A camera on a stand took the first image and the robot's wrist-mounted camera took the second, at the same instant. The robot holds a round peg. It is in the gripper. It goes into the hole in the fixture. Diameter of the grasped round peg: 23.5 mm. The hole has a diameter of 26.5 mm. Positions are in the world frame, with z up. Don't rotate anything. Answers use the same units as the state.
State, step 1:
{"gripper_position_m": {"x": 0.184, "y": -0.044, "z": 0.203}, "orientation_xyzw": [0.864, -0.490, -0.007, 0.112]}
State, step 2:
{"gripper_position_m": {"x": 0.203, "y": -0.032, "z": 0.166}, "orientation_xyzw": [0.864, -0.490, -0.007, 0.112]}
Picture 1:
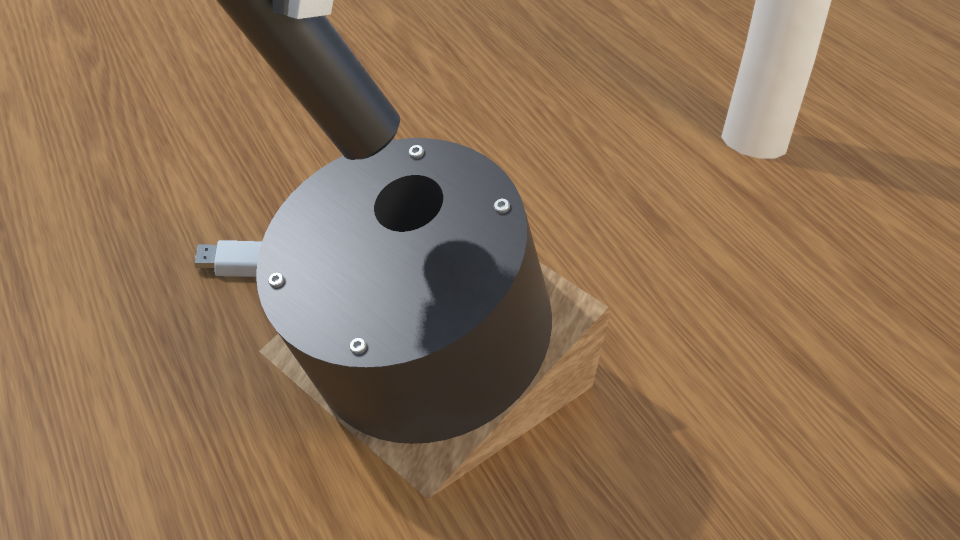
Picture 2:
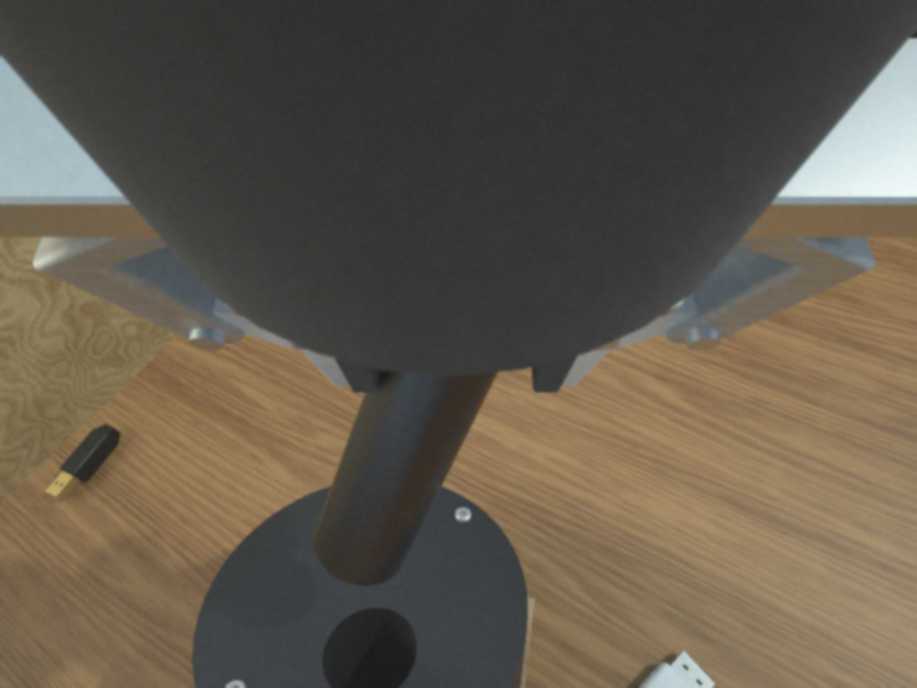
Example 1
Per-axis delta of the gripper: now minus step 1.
{"x": 0.019, "y": 0.012, "z": -0.037}
